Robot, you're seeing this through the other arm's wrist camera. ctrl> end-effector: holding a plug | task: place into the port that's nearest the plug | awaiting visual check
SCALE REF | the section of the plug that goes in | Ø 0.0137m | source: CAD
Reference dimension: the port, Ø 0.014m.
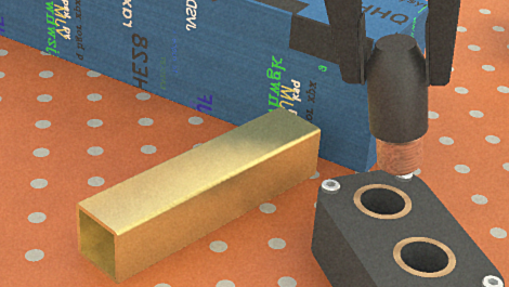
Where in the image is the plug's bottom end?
(400,166)

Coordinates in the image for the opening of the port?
(382,201)

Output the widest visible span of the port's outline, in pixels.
46 px

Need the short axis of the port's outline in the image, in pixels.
26 px

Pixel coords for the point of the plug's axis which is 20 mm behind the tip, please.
(398,109)

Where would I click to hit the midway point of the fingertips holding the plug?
(396,80)

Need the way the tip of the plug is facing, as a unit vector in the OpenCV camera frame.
[0.10, 0.82, 0.57]

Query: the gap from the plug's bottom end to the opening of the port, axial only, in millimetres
12.4 mm

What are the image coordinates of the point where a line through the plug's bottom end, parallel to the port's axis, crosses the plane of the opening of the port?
(394,199)

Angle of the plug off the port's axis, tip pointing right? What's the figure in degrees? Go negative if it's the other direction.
+10

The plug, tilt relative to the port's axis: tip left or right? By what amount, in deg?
right, 10°
